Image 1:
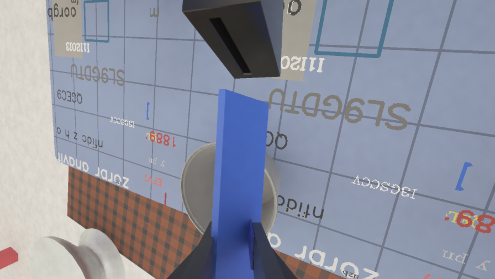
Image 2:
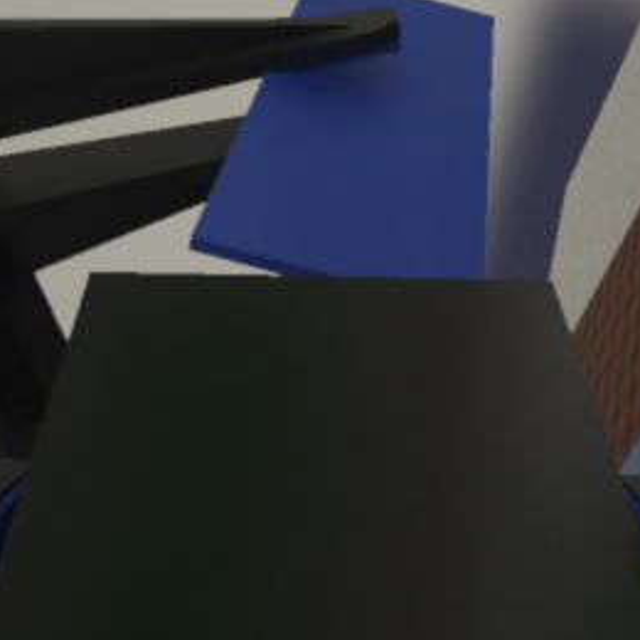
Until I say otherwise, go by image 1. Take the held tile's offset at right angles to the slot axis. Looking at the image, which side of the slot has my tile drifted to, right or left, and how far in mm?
Right, 6.6 mm
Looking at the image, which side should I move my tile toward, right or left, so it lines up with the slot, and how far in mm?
Left, 6.6 mm
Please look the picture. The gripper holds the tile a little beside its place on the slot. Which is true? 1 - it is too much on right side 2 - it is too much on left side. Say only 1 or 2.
1
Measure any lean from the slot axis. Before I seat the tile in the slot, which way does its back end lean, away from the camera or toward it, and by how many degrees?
Away from the camera, by 10 degrees.
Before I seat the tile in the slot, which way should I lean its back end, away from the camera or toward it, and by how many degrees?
Toward the camera, by 10 degrees.
